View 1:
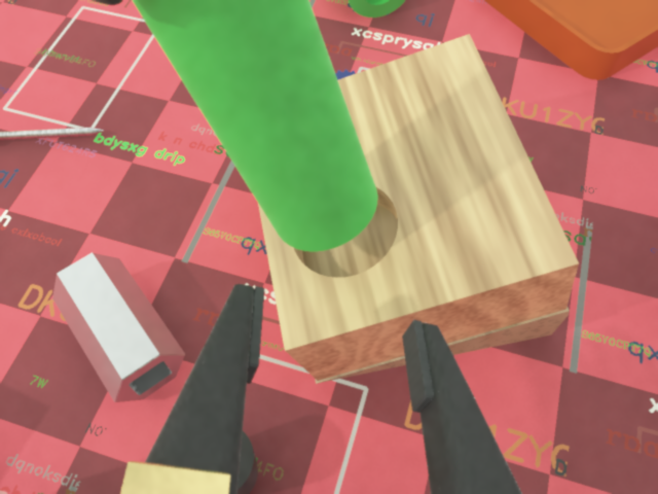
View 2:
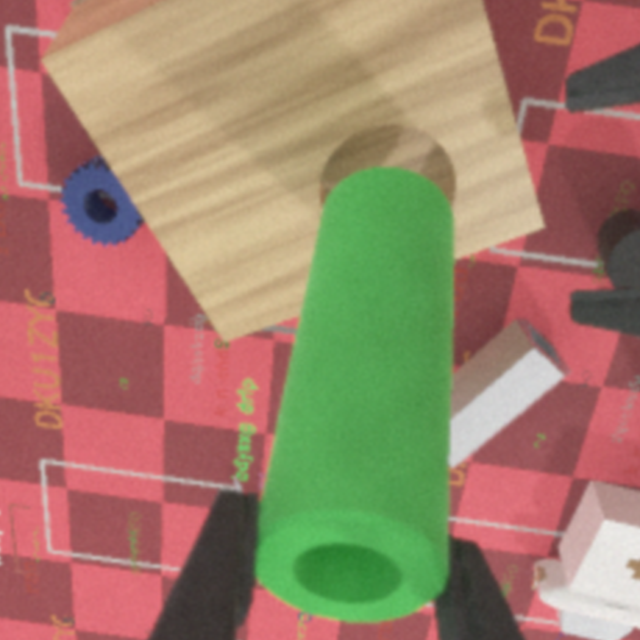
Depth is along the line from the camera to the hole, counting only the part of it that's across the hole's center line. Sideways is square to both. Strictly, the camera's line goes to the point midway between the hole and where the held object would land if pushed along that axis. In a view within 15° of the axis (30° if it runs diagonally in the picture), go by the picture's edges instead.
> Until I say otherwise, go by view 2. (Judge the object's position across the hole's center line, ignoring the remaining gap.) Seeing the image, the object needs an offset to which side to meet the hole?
The right

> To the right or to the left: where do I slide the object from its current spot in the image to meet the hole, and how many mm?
To the right, 1.3 mm

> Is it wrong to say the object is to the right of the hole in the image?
Yes

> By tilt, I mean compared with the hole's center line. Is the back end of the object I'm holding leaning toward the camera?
No.

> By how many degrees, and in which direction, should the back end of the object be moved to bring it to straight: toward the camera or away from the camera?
2.8°, toward the camera

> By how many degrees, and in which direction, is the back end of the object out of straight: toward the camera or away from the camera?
2.8°, away from the camera

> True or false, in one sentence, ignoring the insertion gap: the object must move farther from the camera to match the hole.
False, it must not move farther from the camera.

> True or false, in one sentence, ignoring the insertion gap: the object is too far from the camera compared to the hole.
True, it is too far from the camera.

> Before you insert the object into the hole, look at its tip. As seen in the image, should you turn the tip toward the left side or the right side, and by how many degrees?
The left side, 7.9 degrees

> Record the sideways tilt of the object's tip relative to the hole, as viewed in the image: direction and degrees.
Right, 7.9°

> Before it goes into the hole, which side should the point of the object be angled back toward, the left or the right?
It should be angled back toward the left.
